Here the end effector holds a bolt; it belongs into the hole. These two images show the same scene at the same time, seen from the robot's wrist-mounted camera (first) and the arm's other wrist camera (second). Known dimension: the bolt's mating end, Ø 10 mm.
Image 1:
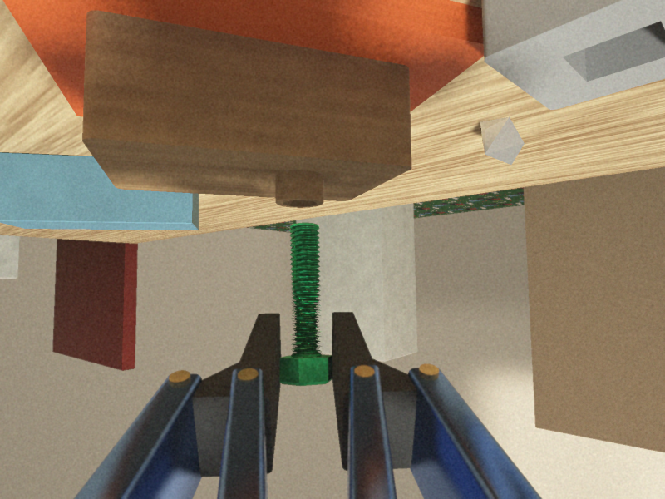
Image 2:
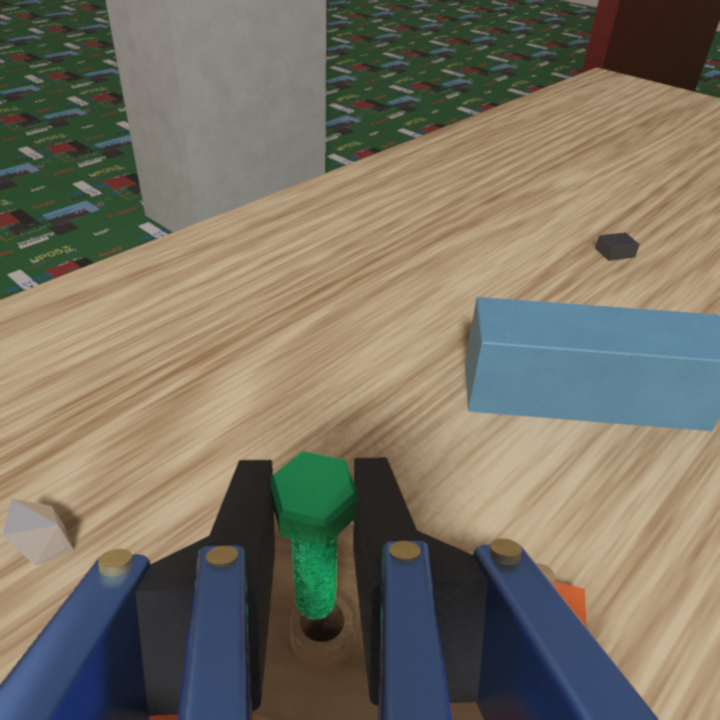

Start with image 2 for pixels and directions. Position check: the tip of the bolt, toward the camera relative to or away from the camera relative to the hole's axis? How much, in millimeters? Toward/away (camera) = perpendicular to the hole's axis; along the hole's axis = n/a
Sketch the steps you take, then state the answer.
Image 2: tip at (315, 600), hole at (322, 620)
Image 1: tip at (304, 225), hole at (299, 203)
Let g be the gap along the axis, d the offset away from image 2's camera, and s the offset to the right in image 2
s ≈ -1.6 mm
In image 2 it looks 4.6 mm out along the axis: 0.48 g + 0.88 d + 0.01 s = 4.6
In image 1 it looks 7.3 mm out along the axis: 0.98 g + 0.18 d = 7.3
Solving: g = 7.2 mm, d = 1.3 mm
So: away, 1.3 mm

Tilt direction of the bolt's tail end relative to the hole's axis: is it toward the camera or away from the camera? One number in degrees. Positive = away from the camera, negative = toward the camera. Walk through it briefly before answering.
Tip at (315, 600)
50 mm back along its center line: (313, 484)
If it were straight, that would be at (314, 463)
The difference has a component of 20.4 px toward the camera
At about 3.98 px/mm, that's 20.4 / 3.98 = 5.1 mm
Its tail end leans asin(5.1 / 50) = 6° that way, so its tip points away from the camera
So: -6

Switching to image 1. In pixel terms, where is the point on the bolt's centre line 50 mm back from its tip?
(306, 382)

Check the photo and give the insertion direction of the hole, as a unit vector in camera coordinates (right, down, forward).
[-0.01, -1.00, 0.08]

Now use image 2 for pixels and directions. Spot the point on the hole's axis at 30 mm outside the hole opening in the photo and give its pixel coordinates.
(322, 549)

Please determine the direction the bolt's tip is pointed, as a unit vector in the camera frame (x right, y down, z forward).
[-0.03, 0.70, 0.71]

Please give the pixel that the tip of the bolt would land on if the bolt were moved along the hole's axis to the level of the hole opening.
(315, 615)

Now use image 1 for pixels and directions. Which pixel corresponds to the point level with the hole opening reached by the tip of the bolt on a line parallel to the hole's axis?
(304, 204)
